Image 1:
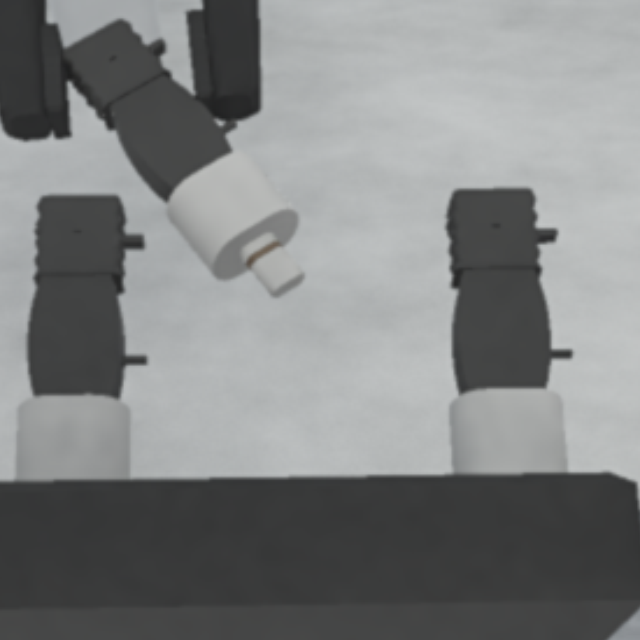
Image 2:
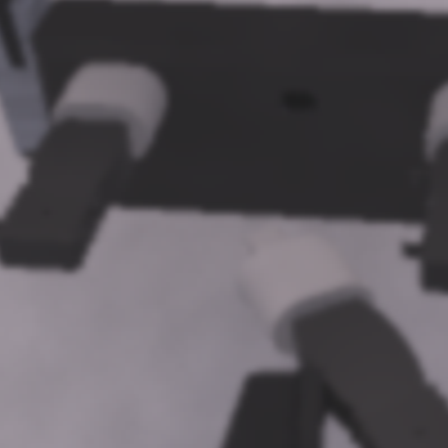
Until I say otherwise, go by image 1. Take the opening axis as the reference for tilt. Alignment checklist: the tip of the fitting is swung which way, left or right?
right

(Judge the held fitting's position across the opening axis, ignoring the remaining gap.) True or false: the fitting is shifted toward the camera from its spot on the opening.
False

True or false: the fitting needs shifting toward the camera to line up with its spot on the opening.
True

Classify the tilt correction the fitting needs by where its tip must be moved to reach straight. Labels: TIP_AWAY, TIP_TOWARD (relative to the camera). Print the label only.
TIP_AWAY
